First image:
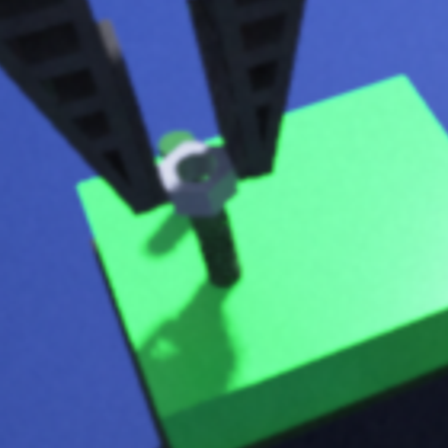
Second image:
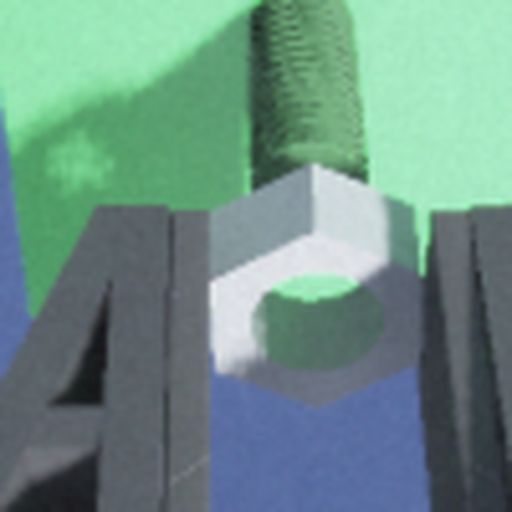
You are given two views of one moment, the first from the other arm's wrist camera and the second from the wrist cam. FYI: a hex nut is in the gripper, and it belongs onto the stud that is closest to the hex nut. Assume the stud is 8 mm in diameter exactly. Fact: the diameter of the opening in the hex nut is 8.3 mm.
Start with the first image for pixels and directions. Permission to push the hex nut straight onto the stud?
Yes. It's lined up and straight, so slide it straight on.
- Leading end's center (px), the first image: (202, 192)
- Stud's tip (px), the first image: (208, 214)
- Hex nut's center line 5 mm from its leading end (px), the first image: (197, 173)
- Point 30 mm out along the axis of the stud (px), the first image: (175, 97)
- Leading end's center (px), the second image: (313, 250)
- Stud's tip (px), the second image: (310, 189)
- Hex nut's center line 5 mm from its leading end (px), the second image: (316, 303)
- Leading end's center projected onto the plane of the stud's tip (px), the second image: (310, 189)
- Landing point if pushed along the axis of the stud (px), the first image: (208, 213)
